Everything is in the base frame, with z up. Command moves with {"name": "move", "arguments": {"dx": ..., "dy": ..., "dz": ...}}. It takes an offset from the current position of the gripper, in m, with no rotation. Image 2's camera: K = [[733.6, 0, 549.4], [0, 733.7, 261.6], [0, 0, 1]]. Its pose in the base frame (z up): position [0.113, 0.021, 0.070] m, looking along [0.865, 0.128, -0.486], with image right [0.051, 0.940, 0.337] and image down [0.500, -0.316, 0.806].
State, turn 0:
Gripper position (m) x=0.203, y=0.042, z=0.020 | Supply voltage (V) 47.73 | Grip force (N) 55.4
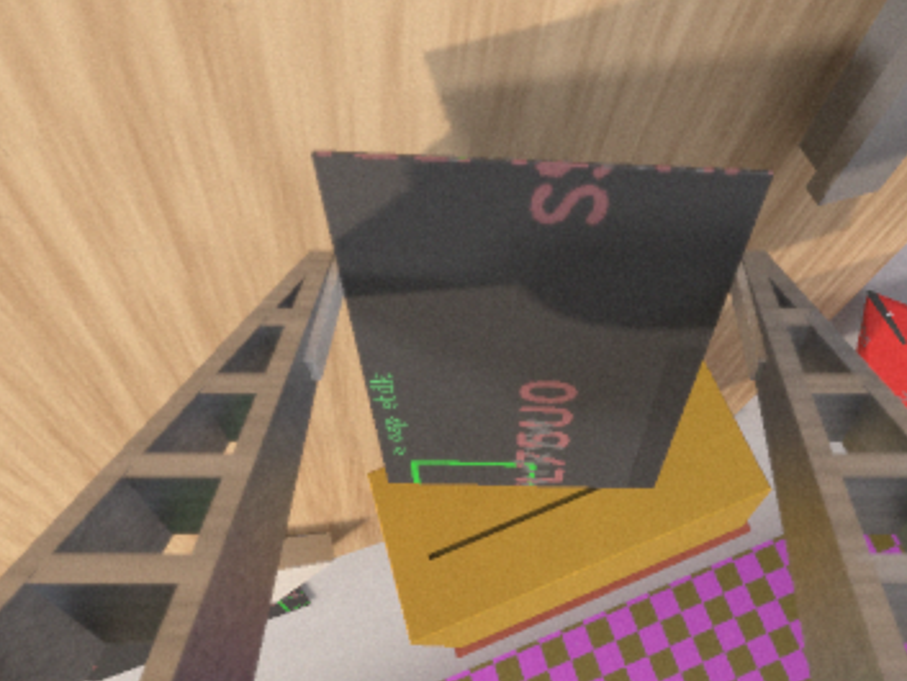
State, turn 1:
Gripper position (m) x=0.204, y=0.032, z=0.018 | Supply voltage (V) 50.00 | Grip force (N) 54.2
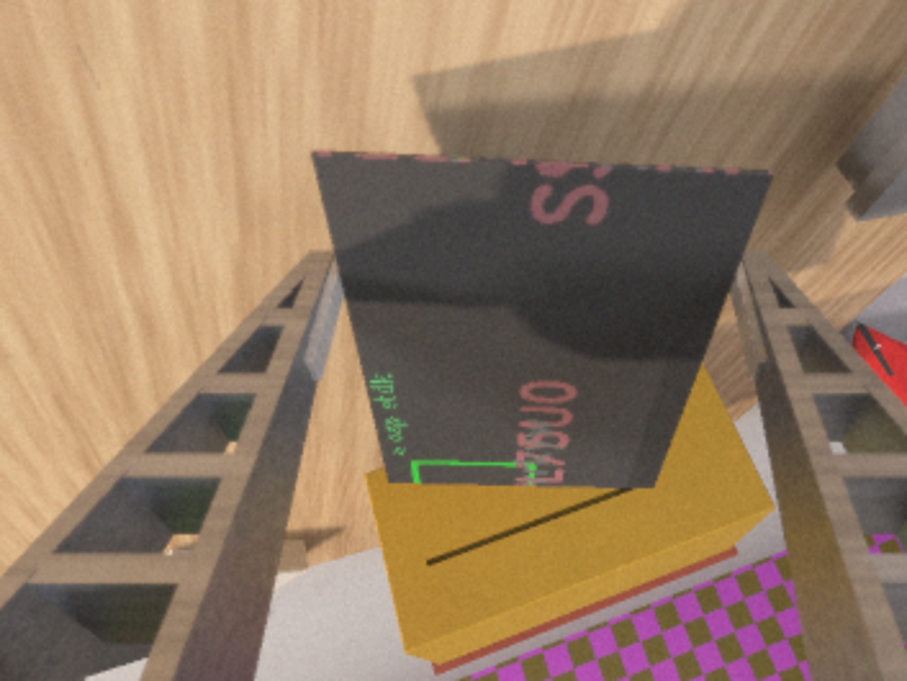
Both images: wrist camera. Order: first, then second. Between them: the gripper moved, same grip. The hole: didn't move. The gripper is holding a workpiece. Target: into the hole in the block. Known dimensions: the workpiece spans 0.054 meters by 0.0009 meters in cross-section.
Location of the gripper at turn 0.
x=0.203, y=0.042, z=0.020
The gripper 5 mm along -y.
{"name": "move", "arguments": {"dx": 0.000, "dy": -0.005, "dz": 0.000}}
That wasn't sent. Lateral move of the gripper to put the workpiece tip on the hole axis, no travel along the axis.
{"name": "move", "arguments": {"dx": 0.000, "dy": 0.002, "dz": 0.002}}
